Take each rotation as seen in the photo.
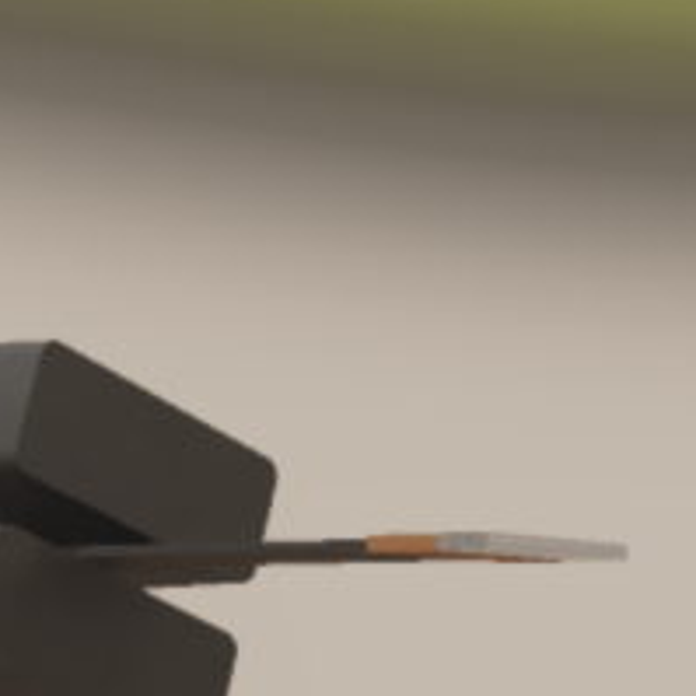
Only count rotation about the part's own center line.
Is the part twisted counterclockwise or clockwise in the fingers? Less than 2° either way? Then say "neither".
Counterclockwise
